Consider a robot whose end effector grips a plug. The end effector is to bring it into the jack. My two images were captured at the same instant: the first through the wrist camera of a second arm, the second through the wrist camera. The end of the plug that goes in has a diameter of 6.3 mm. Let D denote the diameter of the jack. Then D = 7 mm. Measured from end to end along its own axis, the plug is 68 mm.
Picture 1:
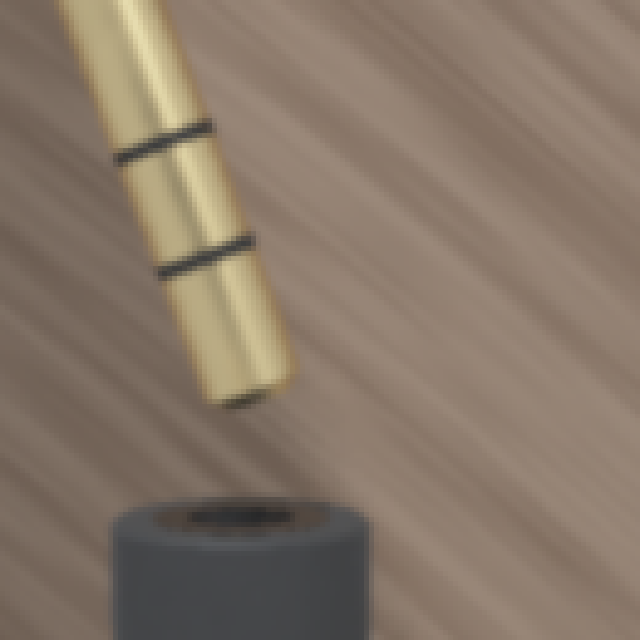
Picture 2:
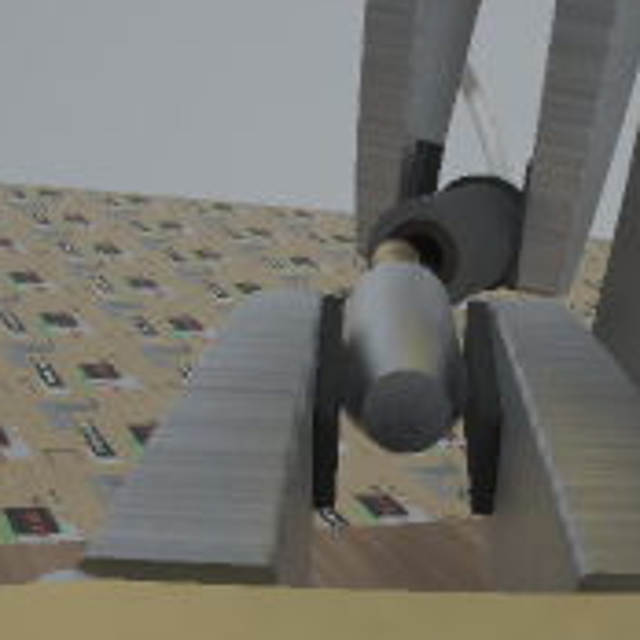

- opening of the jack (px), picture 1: (241, 517)
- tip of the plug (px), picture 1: (258, 398)
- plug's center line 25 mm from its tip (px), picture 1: (119, 25)
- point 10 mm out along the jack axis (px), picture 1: (240, 360)
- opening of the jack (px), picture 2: (420, 258)
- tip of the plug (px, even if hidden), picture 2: (396, 262)
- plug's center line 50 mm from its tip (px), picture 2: (402, 356)
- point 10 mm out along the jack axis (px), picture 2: (397, 267)
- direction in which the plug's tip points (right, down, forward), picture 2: [-0.09, -0.26, 0.96]
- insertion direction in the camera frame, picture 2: [0.25, -0.20, 0.95]
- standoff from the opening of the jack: 0.8 cm
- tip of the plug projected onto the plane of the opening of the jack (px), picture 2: (413, 255)
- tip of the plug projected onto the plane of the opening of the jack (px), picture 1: (258, 517)
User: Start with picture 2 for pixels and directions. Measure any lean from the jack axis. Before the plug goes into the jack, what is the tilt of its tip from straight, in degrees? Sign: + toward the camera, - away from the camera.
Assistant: -17°
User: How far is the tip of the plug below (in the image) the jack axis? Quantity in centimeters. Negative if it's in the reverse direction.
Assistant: -0.1
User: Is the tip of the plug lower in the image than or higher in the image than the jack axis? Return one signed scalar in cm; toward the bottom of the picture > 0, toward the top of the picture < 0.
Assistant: -0.1
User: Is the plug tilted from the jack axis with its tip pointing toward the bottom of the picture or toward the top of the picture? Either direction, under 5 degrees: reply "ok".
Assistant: up
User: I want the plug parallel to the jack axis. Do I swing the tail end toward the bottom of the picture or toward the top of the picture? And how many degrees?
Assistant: up, 10 degrees
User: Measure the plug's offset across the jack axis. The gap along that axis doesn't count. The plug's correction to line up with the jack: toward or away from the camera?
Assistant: Toward
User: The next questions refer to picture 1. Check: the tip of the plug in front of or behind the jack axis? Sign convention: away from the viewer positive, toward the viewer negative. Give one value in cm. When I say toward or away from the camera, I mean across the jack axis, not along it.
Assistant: 0.0
